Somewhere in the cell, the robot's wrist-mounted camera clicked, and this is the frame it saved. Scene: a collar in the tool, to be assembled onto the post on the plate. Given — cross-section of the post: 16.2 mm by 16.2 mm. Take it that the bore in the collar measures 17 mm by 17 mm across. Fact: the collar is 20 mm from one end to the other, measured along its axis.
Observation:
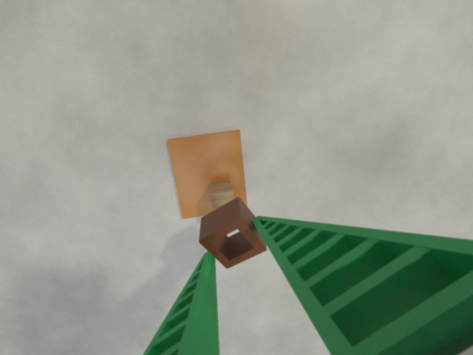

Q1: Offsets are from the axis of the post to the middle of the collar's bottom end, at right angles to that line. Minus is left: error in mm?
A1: 3.9 mm

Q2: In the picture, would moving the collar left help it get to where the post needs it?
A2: Yes

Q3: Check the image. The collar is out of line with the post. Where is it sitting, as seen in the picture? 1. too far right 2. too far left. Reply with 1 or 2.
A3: 1

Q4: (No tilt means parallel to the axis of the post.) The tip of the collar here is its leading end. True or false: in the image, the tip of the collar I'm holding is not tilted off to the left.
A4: True

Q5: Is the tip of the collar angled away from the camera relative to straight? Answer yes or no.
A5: no

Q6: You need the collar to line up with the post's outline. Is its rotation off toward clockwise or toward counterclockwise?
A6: It's off toward counterclockwise.

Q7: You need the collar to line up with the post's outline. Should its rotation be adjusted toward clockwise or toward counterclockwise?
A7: It should be adjusted toward clockwise.
